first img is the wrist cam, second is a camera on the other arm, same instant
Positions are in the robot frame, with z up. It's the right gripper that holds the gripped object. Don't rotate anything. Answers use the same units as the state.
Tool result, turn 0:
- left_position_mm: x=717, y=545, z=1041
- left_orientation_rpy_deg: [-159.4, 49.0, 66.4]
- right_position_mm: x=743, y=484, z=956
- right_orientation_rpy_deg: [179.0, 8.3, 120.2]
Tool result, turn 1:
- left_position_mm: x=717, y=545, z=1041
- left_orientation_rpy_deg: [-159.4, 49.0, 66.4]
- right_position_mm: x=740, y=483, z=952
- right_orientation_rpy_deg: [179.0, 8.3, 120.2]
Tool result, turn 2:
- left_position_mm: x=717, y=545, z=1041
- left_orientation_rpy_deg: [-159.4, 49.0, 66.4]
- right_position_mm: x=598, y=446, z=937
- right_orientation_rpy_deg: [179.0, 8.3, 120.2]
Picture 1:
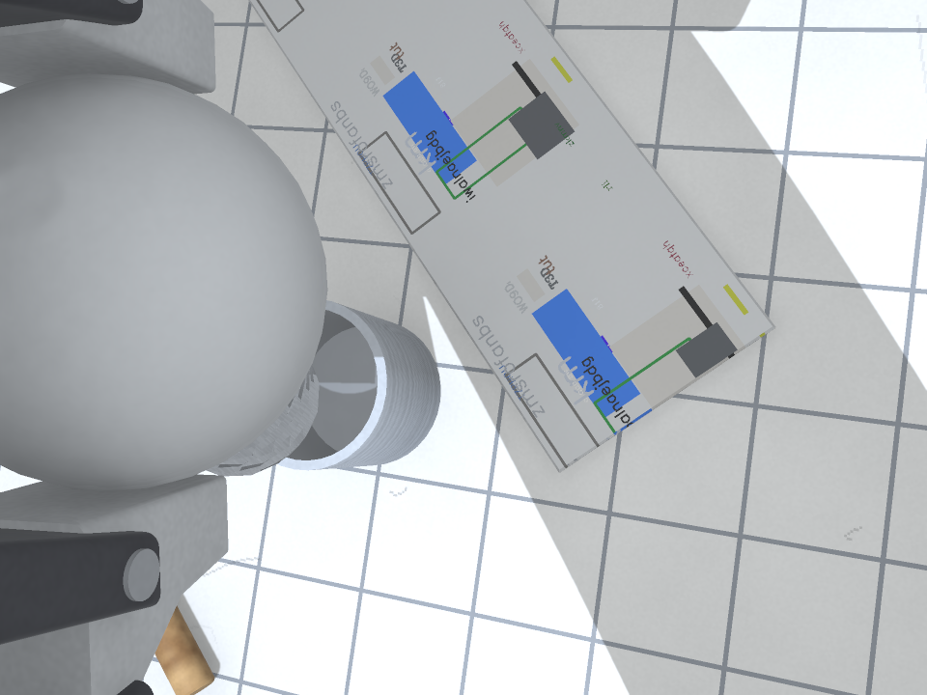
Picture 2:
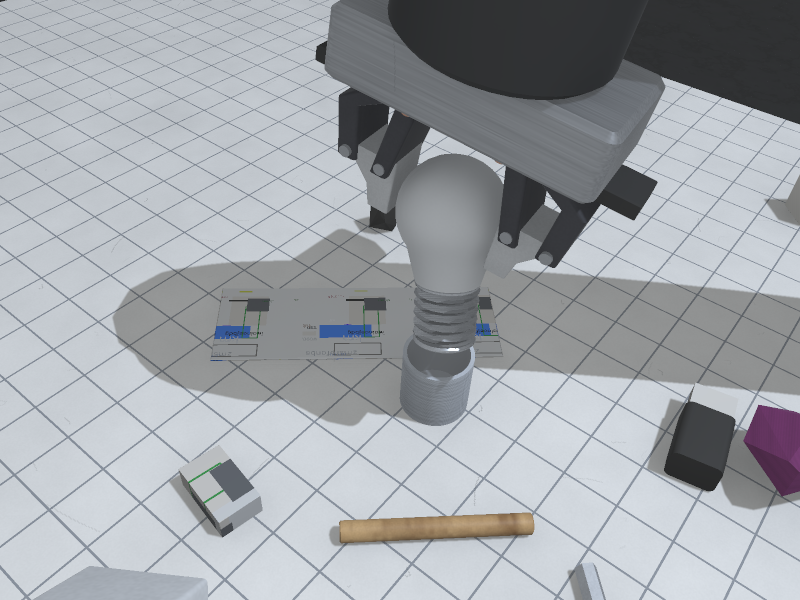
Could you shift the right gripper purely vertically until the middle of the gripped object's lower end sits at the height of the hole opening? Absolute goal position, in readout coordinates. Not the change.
x=598, y=446, z=923
